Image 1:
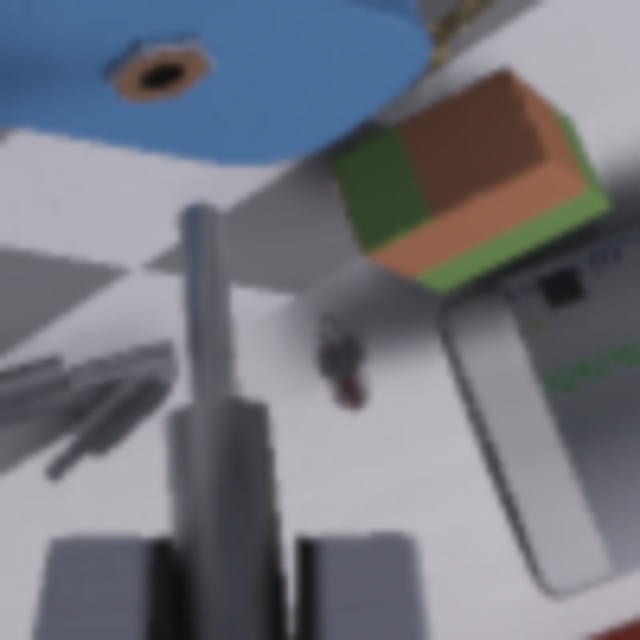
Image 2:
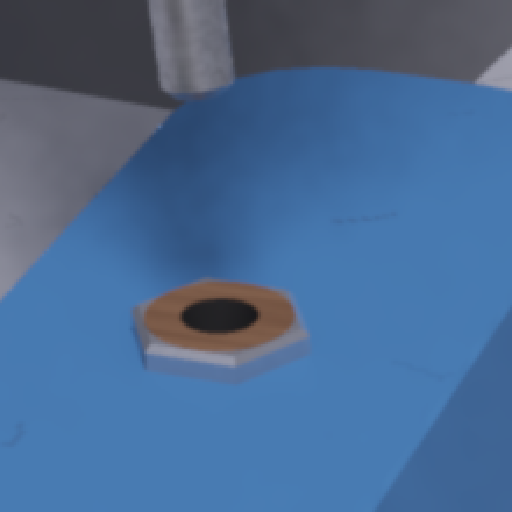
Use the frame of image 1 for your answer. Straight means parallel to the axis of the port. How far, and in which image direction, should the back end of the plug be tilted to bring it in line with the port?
10.6° to the right
